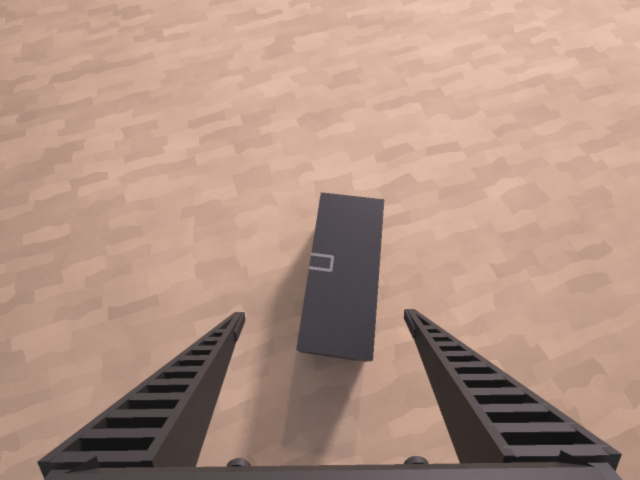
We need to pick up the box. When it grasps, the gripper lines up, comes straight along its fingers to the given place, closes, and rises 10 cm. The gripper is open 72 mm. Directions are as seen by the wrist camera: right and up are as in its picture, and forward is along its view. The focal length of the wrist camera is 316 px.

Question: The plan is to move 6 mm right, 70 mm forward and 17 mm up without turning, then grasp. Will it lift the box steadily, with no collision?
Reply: Yes

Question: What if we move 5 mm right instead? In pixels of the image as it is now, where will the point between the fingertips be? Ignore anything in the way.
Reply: (335, 315)

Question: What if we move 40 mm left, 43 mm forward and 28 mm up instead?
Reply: (255, 250)
